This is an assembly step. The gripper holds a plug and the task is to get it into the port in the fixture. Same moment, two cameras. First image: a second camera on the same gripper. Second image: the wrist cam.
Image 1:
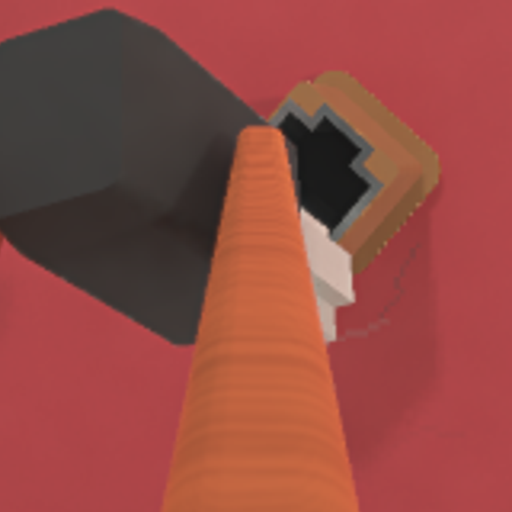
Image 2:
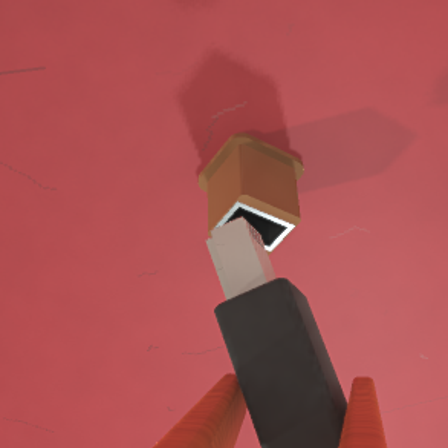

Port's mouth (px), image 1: [309, 173]
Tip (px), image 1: [303, 291]
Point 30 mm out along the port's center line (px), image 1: [234, 176]
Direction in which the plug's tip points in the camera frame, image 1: [0.40, 0.52, 0.76]
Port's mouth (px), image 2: [254, 227]
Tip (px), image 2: [235, 232]
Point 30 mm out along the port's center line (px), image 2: [261, 340]
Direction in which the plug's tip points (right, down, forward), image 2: [-0.39, -0.87, 0.31]
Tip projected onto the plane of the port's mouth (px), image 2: [234, 189]
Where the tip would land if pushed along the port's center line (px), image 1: [329, 283]

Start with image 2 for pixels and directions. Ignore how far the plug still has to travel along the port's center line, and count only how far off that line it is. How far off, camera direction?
11.2 mm too close to the camera.

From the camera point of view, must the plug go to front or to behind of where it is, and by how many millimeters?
To behind, 11.2 mm

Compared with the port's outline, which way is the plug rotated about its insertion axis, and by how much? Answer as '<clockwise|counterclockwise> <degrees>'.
clockwise 36

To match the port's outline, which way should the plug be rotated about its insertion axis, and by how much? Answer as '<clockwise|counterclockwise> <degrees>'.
counterclockwise 36

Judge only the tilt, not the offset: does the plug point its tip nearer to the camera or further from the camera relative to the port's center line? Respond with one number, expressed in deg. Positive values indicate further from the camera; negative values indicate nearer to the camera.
-20

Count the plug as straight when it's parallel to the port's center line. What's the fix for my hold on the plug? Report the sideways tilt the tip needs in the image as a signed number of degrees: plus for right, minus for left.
16°

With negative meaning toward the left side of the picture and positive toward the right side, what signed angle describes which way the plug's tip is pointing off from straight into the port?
-16°
